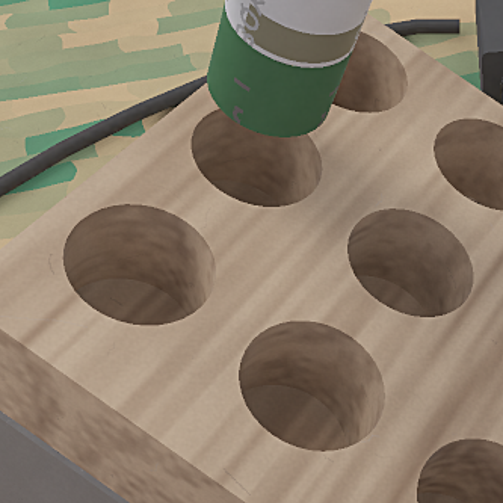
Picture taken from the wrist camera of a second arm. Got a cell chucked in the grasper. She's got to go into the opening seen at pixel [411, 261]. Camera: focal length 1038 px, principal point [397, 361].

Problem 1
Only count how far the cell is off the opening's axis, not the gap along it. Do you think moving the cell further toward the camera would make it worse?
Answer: No
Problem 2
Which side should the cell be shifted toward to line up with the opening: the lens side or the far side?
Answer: the lens side
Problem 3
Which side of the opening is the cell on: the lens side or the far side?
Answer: the far side
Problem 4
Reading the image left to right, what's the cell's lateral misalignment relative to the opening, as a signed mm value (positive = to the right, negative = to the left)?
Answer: -41.5 mm
